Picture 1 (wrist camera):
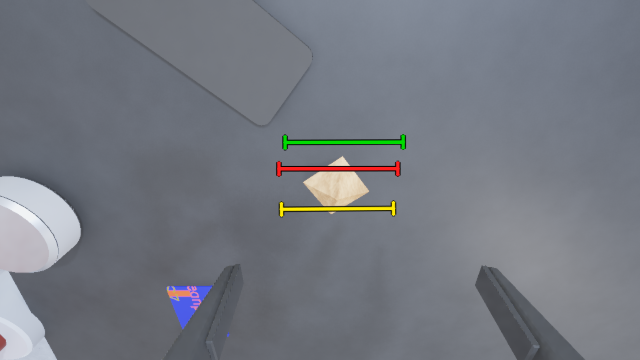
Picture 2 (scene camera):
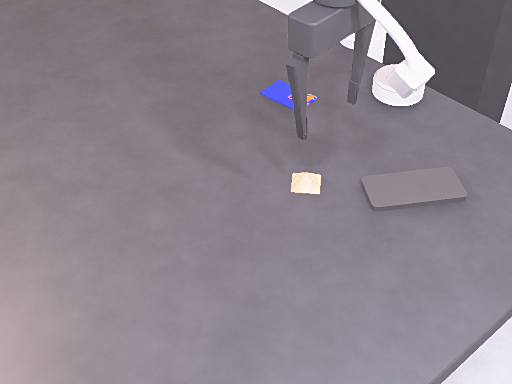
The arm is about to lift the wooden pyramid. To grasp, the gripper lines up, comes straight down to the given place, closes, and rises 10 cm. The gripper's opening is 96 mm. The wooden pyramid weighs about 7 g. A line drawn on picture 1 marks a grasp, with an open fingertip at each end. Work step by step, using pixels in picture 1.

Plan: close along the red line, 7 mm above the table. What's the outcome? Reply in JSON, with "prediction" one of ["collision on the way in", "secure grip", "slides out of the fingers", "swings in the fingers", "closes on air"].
Open fingertips: (278, 168) and (397, 168)
Way in: clear.
The fingers overlap it by 3 mm from their tips.
They meet a corner or a slope.
That's too steep for friction to hold.
Answer: {"prediction": "slides out of the fingers"}
